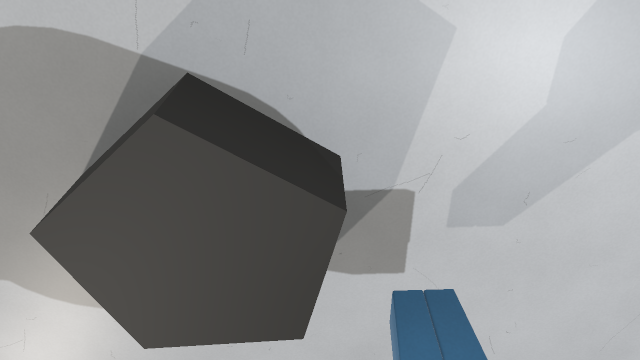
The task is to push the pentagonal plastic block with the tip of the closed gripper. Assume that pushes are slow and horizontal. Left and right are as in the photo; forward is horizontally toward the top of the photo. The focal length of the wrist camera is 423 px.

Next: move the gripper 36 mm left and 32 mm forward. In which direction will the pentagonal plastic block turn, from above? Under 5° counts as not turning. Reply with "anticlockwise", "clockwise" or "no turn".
anticlockwise
